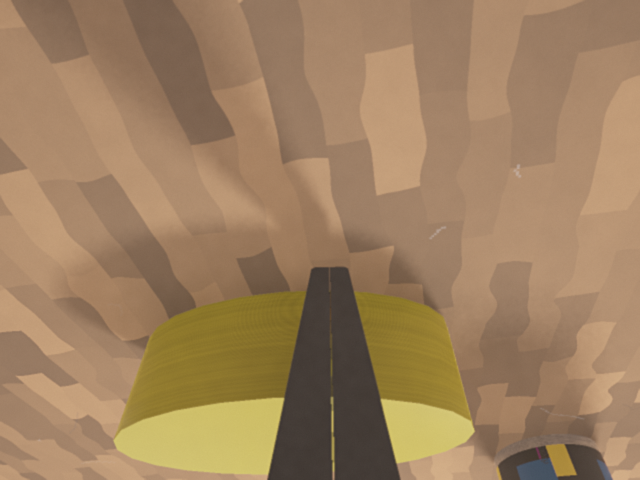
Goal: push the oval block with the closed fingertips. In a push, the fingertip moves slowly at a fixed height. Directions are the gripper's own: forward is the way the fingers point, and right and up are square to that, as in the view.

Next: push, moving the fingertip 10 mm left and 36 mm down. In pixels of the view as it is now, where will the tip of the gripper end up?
[302, 346]

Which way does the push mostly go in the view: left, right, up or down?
down

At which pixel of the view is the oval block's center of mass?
[292, 385]

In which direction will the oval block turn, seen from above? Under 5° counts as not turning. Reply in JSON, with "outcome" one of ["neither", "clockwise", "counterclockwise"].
{"outcome": "neither"}

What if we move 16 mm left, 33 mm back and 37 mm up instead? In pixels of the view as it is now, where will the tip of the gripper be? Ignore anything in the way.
[240, 264]
